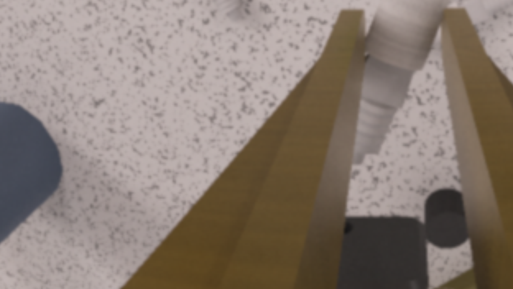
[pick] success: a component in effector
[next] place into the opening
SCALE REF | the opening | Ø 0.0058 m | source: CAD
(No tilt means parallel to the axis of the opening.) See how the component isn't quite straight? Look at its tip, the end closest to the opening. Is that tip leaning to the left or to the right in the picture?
Left

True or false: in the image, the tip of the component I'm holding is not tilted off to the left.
False

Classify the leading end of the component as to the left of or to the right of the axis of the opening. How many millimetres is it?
3.7 mm right
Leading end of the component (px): (351, 158)
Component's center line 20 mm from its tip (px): (379, 90)
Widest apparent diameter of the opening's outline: 22 px
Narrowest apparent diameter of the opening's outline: 13 px
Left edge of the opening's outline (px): (330, 228)
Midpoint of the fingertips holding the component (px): (403, 29)
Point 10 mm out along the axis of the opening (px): (339, 197)
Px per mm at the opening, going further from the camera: 2.3
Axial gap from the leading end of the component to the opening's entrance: 21.3 mm
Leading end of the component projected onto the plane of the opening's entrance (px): (355, 226)
